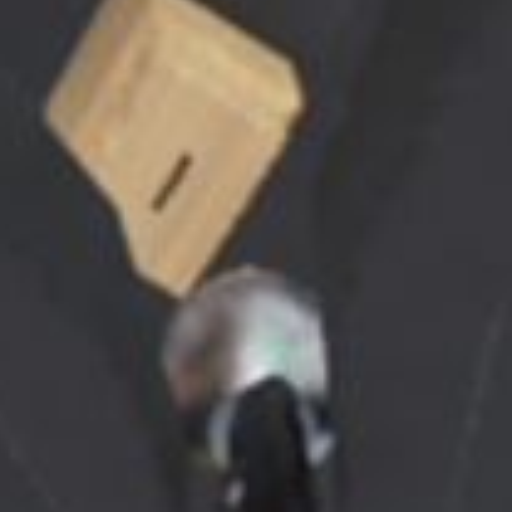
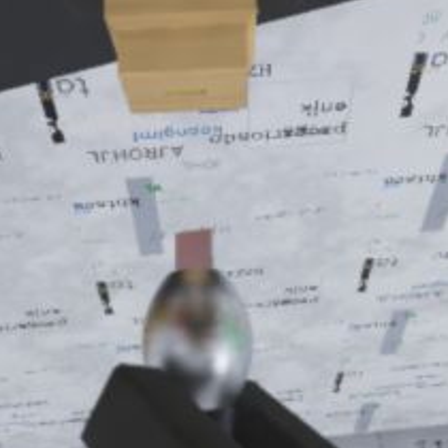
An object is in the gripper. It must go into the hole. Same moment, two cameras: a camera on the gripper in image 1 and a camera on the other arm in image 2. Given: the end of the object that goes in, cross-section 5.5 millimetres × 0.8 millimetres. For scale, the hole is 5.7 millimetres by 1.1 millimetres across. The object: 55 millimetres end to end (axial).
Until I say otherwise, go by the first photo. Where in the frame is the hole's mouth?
(172, 184)

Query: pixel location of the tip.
(241, 299)

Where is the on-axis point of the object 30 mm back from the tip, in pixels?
(270, 481)

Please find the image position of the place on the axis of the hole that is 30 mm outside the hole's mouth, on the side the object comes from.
(185, 327)

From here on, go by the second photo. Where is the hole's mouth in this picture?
(186, 94)

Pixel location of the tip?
(194, 231)

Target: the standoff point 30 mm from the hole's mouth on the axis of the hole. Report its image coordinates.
(192, 312)

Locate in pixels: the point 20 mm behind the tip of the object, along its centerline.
(198, 383)

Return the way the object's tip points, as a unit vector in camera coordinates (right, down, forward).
[-0.05, -0.93, 0.36]

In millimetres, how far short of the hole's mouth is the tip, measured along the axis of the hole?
18 mm

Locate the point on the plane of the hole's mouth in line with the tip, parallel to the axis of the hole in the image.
(190, 110)

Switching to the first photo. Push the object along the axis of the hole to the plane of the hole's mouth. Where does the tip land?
(228, 216)

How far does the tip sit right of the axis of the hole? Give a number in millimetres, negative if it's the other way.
+5

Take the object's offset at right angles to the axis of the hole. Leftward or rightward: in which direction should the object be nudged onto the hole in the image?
Leftward

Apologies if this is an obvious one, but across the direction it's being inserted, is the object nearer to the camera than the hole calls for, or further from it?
further

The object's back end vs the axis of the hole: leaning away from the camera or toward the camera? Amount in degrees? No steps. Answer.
0°

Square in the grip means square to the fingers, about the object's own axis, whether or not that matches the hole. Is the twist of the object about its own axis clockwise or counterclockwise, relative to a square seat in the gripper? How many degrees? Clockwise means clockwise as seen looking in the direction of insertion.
Clockwise, 20°

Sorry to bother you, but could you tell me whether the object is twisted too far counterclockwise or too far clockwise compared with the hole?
Counterclockwise

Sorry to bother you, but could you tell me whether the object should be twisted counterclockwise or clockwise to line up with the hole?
Clockwise
